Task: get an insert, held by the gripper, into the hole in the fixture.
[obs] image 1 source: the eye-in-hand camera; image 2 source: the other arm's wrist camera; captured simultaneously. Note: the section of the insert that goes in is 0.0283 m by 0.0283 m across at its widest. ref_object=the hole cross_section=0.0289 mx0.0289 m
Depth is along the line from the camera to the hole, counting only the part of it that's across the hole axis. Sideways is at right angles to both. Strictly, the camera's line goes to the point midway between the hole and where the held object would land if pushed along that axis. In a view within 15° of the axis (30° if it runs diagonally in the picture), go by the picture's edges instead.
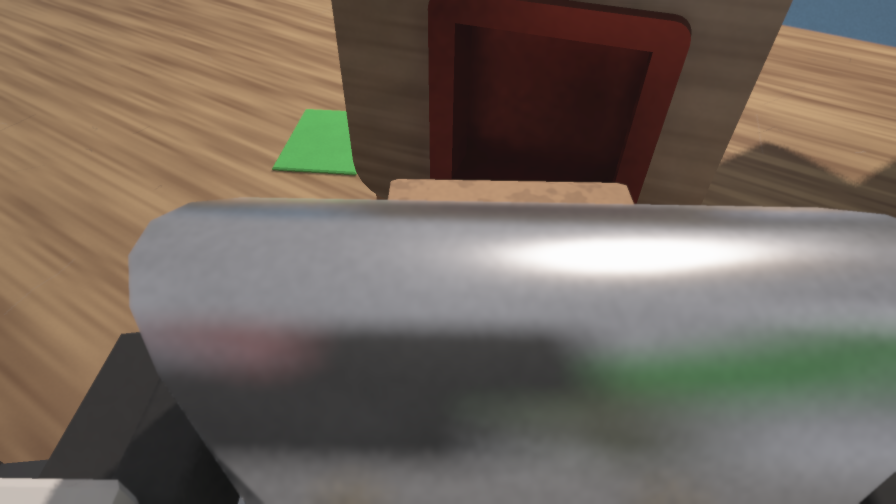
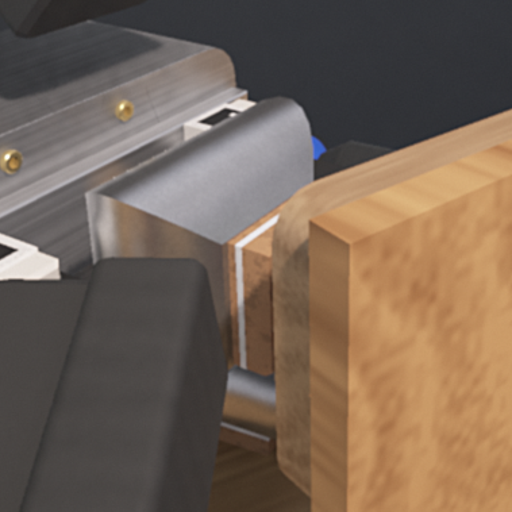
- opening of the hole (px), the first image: [536, 125]
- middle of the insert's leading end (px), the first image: [498, 258]
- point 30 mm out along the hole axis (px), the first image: [484, 243]
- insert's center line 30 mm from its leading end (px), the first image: [516, 472]
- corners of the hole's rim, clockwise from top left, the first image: [454, 23], [652, 52], [606, 212], [451, 178]
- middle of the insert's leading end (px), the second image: [309, 284]
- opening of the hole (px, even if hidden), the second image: [393, 302]
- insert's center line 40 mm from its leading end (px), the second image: [159, 234]
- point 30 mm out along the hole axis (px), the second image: [295, 240]
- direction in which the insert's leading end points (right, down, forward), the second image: [0.88, 0.20, -0.43]
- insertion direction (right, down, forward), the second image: [0.68, 0.30, -0.67]
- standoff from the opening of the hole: 24 mm
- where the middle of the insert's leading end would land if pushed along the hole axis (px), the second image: [388, 337]
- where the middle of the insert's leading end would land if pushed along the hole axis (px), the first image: [535, 165]

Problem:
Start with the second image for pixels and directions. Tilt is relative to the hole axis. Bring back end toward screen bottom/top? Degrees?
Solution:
Toward screen top, 13°

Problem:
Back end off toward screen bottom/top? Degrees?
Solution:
Toward screen bottom, 13°

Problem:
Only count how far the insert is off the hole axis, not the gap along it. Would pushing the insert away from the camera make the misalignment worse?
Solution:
Yes

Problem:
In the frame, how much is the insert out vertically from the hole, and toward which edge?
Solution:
6 mm, toward the bottom edge

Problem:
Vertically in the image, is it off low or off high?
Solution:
Low

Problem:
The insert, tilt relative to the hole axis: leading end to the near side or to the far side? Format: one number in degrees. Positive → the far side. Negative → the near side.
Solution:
13

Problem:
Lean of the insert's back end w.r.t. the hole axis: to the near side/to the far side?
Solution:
near side

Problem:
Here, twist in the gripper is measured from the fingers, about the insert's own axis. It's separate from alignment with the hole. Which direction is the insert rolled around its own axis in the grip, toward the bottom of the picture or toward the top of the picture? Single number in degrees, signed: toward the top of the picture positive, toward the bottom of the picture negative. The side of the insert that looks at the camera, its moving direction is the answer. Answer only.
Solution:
0
